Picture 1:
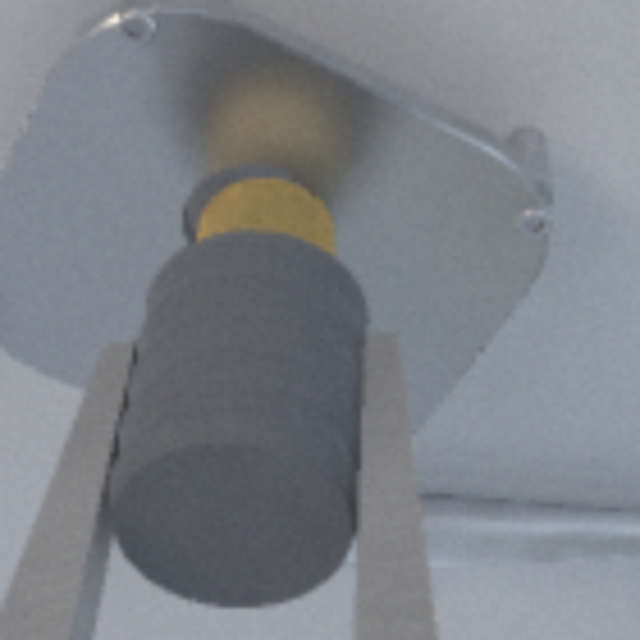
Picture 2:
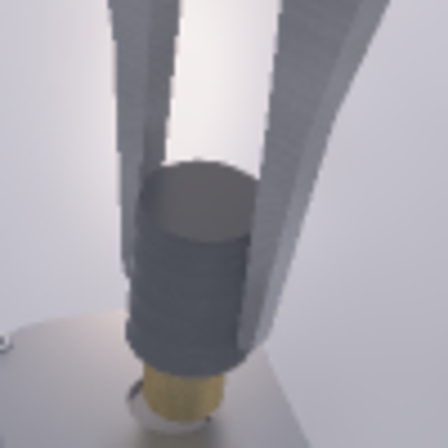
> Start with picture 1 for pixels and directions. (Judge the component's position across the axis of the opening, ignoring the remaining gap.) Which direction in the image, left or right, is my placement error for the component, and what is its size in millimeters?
Right, 2 mm
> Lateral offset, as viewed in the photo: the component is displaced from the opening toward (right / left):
Right
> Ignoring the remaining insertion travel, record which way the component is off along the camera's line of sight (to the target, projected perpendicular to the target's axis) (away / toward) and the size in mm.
Toward, 1 mm
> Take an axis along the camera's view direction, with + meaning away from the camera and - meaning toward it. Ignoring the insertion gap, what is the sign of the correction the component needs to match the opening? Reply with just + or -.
+
